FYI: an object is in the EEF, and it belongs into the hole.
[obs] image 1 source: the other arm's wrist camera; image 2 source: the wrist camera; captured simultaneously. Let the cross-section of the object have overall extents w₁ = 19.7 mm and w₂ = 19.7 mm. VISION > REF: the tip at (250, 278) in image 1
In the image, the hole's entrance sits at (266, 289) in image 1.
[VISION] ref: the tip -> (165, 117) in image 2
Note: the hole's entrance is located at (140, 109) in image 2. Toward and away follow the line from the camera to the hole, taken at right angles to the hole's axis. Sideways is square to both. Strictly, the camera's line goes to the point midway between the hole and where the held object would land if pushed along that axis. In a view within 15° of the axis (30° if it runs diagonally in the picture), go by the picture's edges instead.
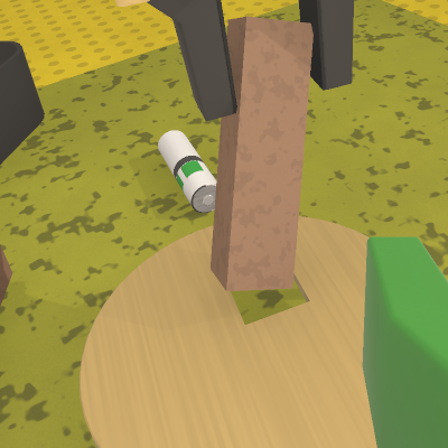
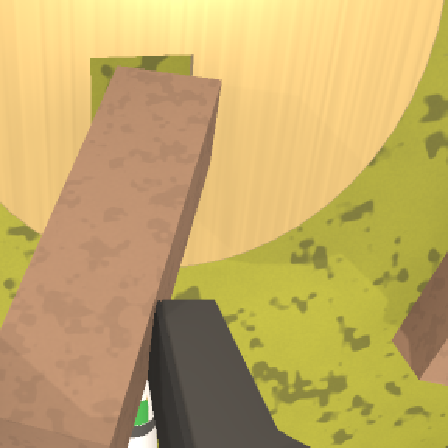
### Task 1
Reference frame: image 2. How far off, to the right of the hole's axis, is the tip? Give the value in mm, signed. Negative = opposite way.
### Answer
+4.0
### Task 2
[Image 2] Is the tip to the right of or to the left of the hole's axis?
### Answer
right
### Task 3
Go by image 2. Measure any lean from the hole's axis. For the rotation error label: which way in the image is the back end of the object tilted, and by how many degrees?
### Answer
Left, 25°
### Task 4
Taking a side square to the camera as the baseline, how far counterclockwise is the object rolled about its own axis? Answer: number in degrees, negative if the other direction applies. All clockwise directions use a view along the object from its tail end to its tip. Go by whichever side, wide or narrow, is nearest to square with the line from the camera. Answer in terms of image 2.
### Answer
+13
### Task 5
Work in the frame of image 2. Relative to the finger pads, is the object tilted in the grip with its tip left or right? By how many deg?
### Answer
18° right
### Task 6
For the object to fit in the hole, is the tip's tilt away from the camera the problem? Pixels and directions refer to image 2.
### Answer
No
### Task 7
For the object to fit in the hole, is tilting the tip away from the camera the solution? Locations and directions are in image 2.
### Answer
Yes
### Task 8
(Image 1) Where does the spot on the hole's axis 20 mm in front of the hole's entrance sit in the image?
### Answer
(258, 240)
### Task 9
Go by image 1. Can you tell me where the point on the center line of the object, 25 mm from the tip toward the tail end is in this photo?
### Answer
(256, 195)
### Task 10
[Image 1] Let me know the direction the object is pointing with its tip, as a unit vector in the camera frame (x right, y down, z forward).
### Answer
[-0.08, 0.99, 0.07]
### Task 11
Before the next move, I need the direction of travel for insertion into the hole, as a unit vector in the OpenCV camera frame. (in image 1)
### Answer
[0.09, 0.85, 0.52]
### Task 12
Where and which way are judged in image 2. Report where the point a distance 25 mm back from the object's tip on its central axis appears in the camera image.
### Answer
(133, 206)
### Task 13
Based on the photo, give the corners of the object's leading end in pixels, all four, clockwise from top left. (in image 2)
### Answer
(117, 65), (222, 80), (209, 165), (117, 150)
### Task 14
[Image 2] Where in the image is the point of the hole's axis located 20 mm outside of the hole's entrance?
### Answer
(150, 140)
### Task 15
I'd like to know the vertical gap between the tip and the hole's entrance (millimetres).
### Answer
6.8
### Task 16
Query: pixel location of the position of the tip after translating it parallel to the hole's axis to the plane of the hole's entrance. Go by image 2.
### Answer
(161, 108)
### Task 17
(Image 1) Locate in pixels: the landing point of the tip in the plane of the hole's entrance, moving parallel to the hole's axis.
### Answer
(253, 294)
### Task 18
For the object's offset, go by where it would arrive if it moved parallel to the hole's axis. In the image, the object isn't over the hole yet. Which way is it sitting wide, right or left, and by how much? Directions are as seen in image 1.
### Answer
Left, 4.2 mm
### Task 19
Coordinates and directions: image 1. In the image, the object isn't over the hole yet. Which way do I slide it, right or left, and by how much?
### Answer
Right, 4.2 mm
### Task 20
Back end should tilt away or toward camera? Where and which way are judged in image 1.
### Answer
toward
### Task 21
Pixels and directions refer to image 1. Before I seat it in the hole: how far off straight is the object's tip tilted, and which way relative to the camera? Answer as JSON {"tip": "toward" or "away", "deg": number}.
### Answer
{"tip": "toward", "deg": 26}
